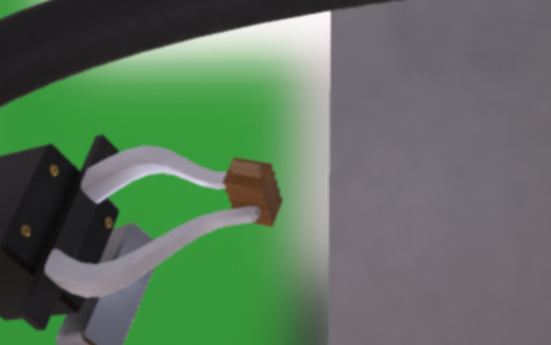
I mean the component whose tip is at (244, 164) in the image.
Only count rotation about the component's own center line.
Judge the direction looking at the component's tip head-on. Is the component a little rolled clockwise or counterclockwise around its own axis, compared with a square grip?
clockwise
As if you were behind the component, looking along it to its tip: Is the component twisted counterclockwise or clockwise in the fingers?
counterclockwise
